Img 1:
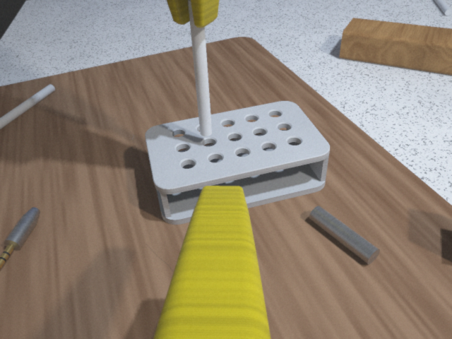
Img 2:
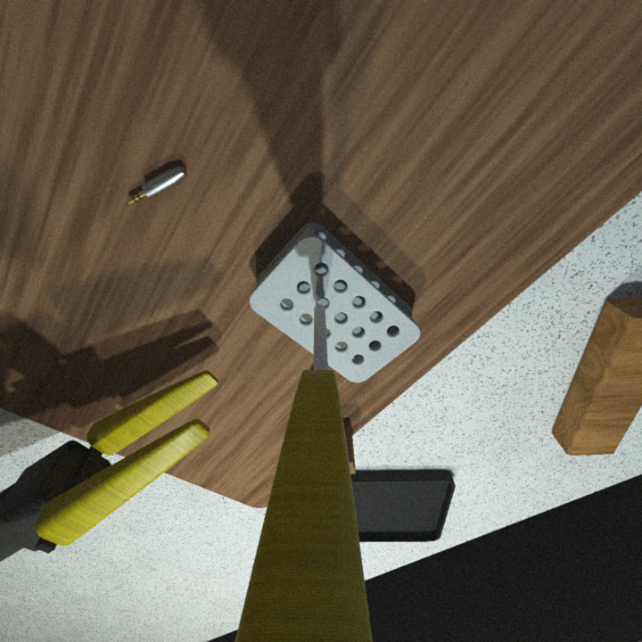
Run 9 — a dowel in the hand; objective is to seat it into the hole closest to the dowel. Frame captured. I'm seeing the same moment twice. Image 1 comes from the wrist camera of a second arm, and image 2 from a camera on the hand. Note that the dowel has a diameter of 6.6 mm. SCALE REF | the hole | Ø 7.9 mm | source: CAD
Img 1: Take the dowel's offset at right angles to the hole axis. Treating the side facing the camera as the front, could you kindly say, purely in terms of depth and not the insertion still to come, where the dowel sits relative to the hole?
In front of it
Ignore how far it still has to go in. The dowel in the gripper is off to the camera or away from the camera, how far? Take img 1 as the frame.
To the camera, 1.4 mm.
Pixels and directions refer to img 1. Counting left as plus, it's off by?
1.1 mm
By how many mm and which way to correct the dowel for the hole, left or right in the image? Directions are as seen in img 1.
1.1 mm right
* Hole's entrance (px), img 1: [209, 141]
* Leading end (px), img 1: [206, 132]
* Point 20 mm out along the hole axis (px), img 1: [205, 111]
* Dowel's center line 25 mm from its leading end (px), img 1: [202, 92]
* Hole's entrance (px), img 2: [322, 303]
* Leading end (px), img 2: [319, 309]
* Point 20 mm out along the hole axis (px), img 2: [322, 320]
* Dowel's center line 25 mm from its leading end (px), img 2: [320, 333]
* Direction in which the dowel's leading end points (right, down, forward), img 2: [-0.01, -0.53, 0.85]
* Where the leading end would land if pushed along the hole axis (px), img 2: [319, 303]
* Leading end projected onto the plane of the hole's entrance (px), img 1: [207, 143]
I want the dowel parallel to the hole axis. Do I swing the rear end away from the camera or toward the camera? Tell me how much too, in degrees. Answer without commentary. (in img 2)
1° toward
